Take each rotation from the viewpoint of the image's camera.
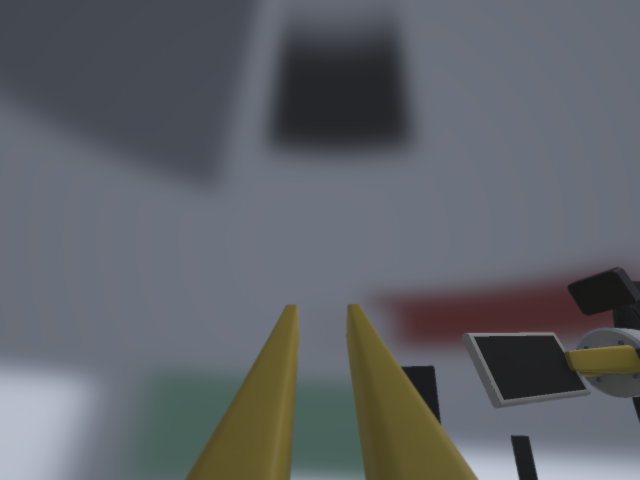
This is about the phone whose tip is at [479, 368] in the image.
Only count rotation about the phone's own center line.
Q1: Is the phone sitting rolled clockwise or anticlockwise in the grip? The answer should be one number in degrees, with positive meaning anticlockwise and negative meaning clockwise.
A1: 13
